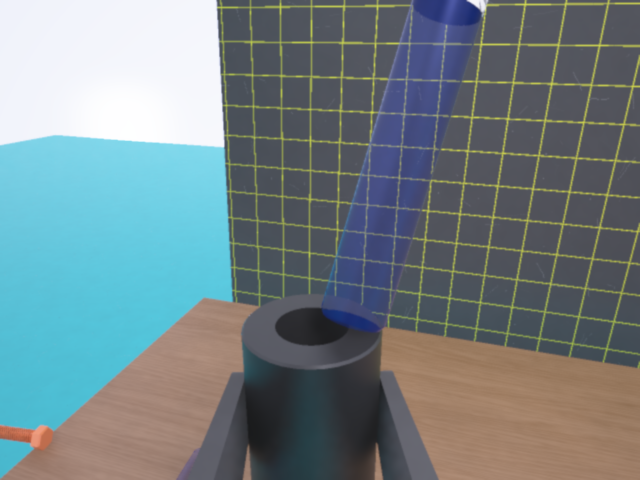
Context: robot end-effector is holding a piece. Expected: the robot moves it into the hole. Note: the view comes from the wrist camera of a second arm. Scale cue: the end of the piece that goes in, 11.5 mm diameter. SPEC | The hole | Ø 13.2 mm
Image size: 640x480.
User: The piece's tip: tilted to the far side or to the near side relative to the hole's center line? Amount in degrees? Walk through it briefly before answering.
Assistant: If it were straight, the piece would be seen about 60° from end-on
It's seen about 76° from end-on
Its tail end leans 76 - 60 = 16° to the far side, so its tip points to the near side
=> Near side, 16°
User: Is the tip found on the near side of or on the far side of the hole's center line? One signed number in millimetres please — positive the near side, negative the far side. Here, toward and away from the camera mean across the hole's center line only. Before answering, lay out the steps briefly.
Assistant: Tip at (351, 320), hole at (311, 325)
Gap along the axis ≈ 2.1 mm
Pushed straight in, it lands at (351, 330)
Its miss has a component of 5.2 px to the near side
Scale that way ≈ 2.98 px/mm
Offset = 5.2 / 2.98 = 1.7 mm
=> 1.7
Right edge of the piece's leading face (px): (380, 328)
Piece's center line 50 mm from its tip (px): (439, 31)
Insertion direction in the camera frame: [0.00, 0.93, 0.36]
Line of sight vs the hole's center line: 59°
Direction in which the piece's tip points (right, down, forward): [-0.28, 0.95, 0.10]
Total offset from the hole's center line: 7.2 mm
